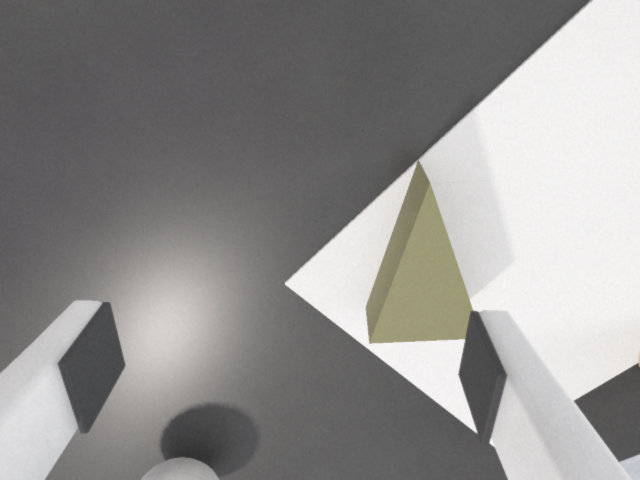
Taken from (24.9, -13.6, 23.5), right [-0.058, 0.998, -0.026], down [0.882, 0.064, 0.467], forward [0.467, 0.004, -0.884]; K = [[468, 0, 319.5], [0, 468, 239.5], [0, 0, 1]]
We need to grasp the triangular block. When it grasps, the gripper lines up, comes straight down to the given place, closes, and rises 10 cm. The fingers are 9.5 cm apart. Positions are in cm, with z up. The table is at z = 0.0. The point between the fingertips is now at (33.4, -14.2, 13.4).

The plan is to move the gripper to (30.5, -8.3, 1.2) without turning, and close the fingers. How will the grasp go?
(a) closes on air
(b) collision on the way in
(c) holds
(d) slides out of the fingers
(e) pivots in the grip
a

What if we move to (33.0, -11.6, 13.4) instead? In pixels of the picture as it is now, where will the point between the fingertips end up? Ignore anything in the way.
(384, 333)

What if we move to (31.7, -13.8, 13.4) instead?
(306, 287)
